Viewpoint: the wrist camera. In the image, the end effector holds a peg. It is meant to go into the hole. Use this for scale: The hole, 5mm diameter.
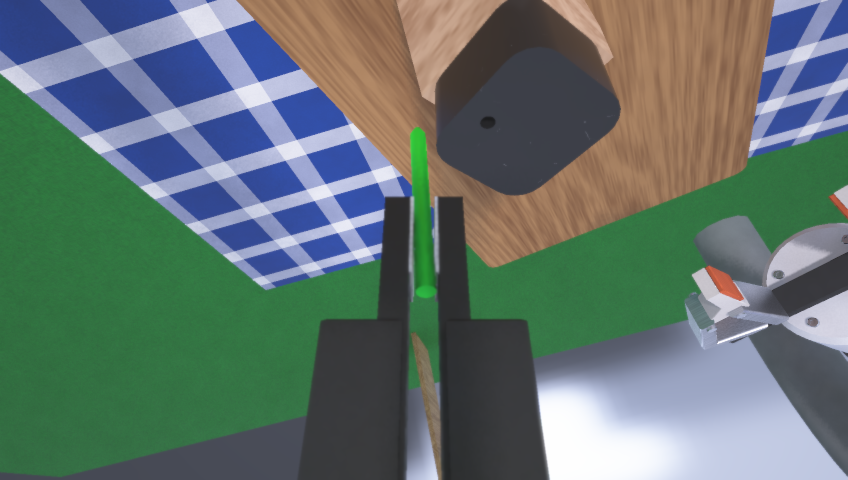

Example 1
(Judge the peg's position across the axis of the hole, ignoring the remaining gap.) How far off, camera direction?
5.6 mm too close to the camera.
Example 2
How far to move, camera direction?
5.6 mm away from the camera.
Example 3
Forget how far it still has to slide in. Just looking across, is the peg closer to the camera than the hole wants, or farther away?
closer
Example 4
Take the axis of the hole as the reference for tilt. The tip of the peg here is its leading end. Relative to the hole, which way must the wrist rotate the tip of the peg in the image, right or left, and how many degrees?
Right, 3 degrees
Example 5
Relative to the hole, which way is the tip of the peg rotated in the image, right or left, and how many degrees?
Left, 3 degrees
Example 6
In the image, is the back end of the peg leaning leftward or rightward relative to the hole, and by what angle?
Rightward, 3°
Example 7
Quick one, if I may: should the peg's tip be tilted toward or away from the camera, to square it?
Toward
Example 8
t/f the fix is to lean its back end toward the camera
false
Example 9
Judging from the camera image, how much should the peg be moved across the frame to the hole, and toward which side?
22.3 mm toward the right
